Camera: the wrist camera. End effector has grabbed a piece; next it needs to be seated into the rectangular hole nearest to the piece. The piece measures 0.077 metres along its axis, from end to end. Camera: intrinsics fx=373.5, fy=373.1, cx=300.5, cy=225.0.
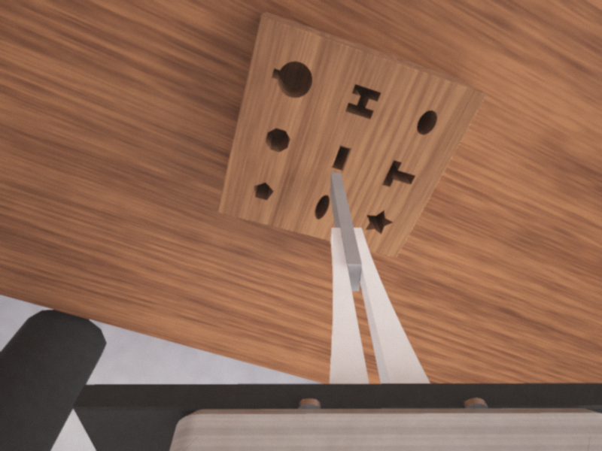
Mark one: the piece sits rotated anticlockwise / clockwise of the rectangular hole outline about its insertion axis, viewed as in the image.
anticlockwise

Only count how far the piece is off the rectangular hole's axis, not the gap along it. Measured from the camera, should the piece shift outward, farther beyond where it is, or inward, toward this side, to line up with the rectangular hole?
Inward

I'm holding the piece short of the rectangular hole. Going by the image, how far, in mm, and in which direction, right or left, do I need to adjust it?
5.7 mm, right

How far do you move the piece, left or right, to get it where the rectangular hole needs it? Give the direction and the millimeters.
5.7 mm right

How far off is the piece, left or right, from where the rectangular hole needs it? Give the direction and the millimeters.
5.7 mm left
